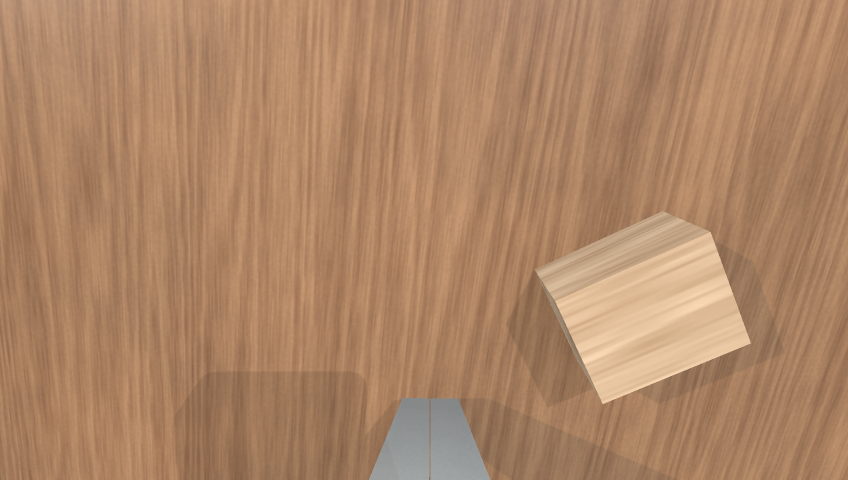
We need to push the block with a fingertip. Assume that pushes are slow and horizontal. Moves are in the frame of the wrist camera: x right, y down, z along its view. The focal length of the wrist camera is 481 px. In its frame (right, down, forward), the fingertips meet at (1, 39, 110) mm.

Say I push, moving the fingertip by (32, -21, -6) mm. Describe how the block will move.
It slides along with almost no turn.
